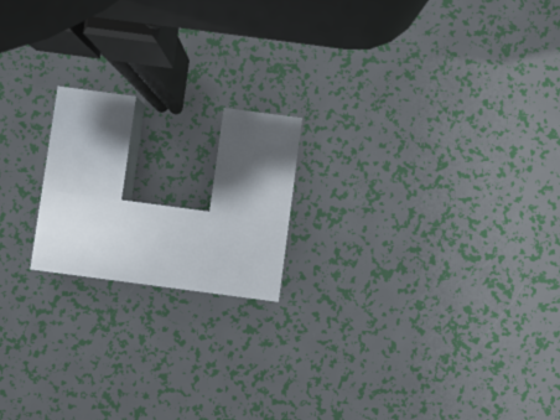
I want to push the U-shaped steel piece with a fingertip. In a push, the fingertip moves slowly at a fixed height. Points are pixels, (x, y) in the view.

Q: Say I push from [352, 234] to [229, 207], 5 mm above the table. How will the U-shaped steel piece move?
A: It slides along with almost no turn.
